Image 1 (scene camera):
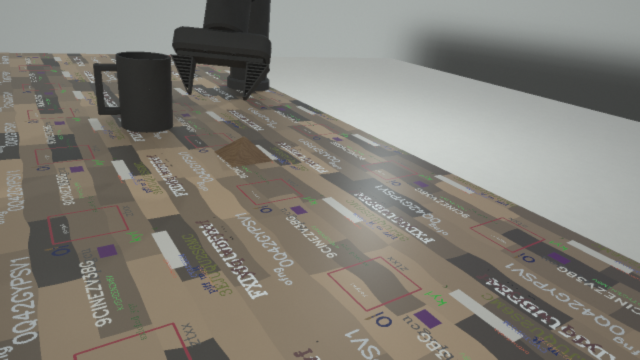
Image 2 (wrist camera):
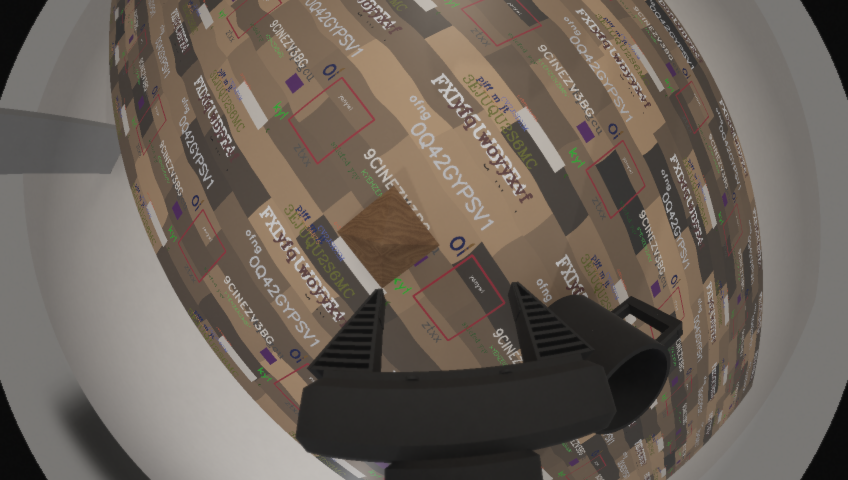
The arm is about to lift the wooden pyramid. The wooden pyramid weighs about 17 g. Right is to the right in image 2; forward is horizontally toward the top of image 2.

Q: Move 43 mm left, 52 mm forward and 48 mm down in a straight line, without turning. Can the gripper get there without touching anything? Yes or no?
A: Yes
